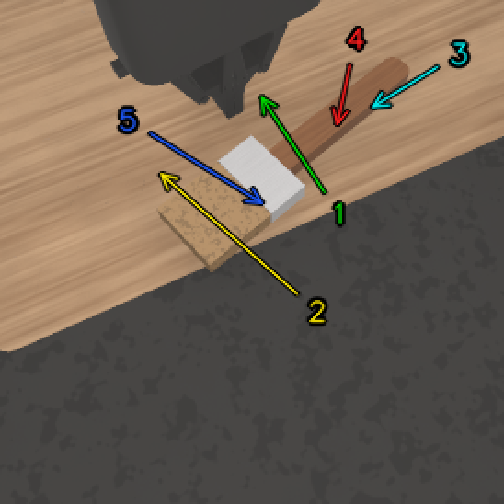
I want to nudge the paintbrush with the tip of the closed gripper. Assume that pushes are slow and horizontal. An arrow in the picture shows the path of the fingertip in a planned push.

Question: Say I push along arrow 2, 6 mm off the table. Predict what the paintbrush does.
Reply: It slides, and turns clockwise by about 40° (seen from above).
